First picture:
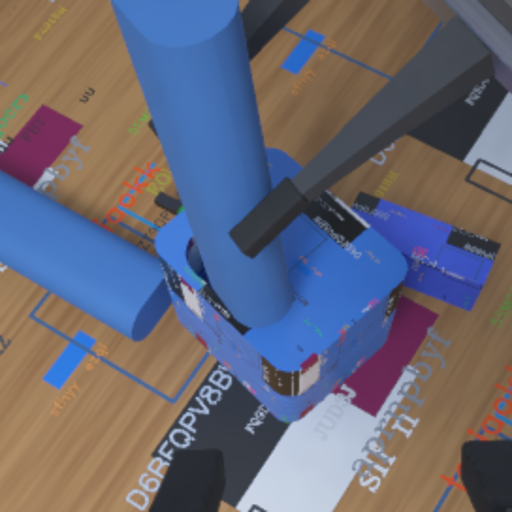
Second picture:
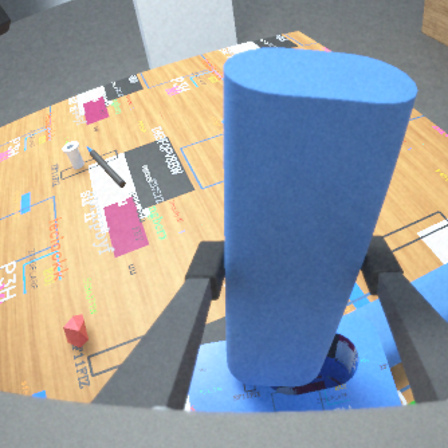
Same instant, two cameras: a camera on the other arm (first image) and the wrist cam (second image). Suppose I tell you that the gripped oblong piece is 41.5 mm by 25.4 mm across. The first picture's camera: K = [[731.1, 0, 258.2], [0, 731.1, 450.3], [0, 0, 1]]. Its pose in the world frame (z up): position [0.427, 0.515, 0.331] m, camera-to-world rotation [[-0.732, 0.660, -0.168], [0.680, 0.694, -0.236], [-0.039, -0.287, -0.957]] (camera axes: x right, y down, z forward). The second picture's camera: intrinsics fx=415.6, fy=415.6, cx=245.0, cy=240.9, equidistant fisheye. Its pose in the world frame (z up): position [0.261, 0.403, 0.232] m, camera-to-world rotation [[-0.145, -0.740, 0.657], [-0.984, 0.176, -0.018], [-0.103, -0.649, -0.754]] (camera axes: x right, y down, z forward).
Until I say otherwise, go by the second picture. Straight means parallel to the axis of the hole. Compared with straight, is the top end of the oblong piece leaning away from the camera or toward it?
Away
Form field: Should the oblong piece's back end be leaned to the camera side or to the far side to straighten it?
The back end should be leaned 3° to the camera side.
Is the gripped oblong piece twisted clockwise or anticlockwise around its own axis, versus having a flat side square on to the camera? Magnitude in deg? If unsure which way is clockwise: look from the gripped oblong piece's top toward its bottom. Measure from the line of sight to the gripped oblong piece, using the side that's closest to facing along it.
10° anticlockwise
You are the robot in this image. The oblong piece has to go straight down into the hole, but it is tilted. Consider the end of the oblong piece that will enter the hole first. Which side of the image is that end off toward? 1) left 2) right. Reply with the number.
1
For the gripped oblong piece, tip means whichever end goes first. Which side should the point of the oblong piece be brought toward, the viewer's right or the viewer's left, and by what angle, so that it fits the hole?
The viewer's right, 7°
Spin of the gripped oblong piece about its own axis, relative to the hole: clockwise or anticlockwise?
Clockwise
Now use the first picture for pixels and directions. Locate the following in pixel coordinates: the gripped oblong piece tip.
(250, 287)
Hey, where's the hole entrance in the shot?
(230, 264)
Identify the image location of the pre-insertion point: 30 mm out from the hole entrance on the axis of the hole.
(224, 221)
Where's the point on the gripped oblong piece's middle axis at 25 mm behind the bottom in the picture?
(239, 248)
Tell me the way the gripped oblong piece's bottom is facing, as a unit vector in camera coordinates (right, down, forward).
[0.14, 0.37, 0.92]
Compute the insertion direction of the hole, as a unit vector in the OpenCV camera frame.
[0.04, 0.29, 0.96]
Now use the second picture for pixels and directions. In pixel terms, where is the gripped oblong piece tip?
(274, 359)
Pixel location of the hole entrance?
(310, 362)
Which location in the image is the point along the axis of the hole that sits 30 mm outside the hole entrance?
(313, 330)
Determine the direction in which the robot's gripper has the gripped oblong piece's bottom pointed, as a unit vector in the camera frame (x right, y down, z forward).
[-0.03, 0.68, 0.73]
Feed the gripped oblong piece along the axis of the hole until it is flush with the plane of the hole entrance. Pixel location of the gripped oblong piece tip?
(275, 363)
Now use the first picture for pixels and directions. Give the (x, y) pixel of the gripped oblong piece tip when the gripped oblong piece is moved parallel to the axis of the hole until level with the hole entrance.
(250, 292)
